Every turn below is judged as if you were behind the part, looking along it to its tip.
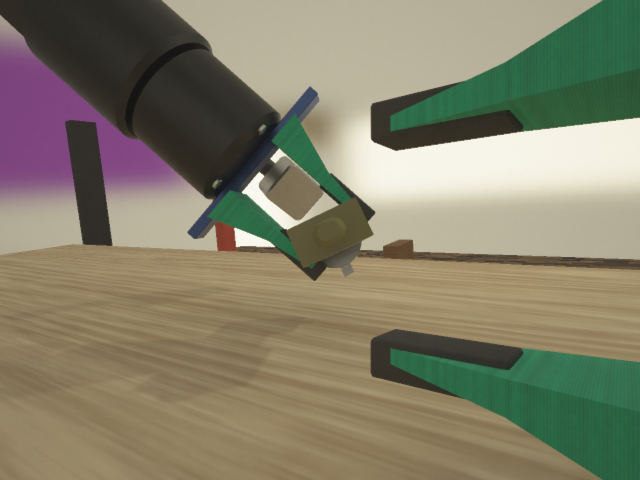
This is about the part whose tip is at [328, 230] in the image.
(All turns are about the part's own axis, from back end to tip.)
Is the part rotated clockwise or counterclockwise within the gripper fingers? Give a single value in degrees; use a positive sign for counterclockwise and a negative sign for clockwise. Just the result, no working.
23
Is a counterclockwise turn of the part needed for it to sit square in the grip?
No
